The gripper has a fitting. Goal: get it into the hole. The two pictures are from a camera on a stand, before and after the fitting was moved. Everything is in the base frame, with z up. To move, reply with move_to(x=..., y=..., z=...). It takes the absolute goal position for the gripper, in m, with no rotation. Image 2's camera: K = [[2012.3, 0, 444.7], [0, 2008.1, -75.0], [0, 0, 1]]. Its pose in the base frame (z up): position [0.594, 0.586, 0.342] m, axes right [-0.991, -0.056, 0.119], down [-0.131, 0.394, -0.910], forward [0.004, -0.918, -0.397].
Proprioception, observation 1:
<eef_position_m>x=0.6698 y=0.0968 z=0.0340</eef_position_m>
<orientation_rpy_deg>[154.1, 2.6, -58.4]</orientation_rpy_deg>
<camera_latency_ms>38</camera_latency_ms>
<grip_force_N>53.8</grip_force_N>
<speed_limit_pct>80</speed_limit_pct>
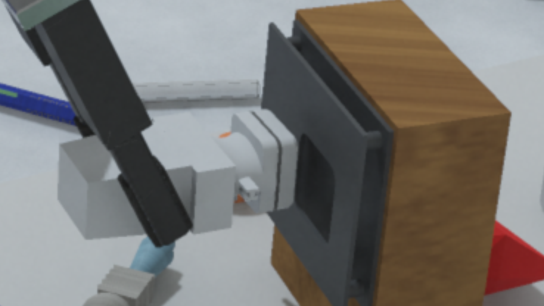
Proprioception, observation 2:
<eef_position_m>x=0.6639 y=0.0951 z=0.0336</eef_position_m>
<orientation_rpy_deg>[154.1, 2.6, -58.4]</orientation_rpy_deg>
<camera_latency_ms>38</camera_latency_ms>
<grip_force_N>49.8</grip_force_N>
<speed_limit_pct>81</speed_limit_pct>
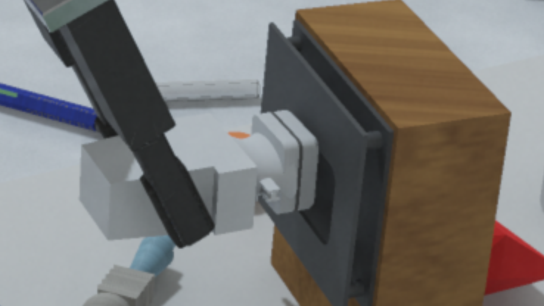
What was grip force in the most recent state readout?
49.8 N
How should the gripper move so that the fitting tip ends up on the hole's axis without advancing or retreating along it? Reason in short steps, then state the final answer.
Now at x=0.6639 y=0.0951 z=0.0336
Move by x=-0.0041 y=0.0072 z=-0.0057
x: 0.6639 - 0.0041 = 0.6598
y: 0.0951 + 0.0072 = 0.1023
z: 0.0336 - 0.0057 = 0.0279
Final answer: move_to(x=0.6598, y=0.1023, z=0.0279)
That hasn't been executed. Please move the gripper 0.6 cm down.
move_to(x=0.6639, y=0.0951, z=0.0276)
